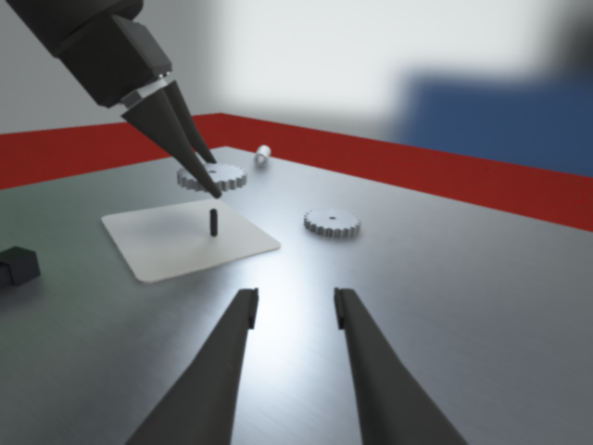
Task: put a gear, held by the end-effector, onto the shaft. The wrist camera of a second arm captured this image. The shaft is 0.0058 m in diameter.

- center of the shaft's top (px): (213,209)
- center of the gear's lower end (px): (212,181)
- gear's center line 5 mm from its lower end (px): (212,175)
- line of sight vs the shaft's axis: 69°
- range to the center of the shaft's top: 29.8 cm
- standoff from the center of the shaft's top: 21.5 mm
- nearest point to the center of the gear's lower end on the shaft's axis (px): (212,181)
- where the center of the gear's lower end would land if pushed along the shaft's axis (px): (213,209)
